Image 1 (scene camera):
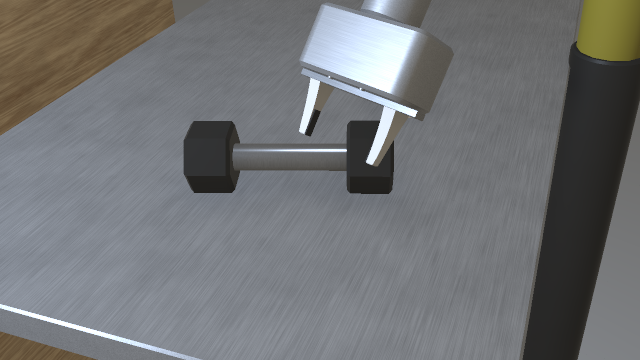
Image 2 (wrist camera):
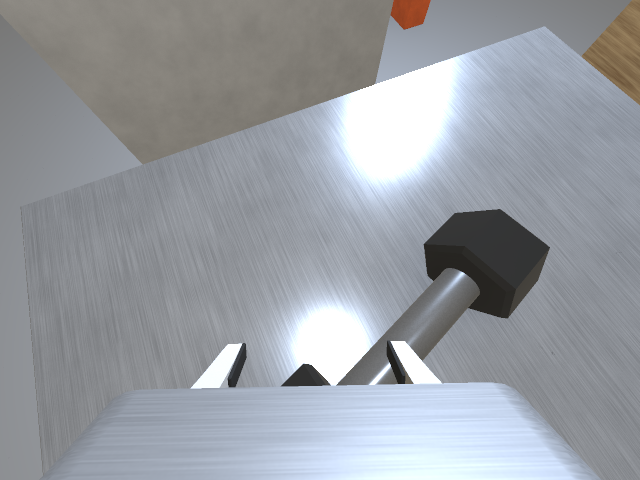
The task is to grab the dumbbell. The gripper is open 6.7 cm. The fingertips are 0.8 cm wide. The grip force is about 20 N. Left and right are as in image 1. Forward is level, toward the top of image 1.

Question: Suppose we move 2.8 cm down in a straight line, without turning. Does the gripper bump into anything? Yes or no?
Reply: Yes
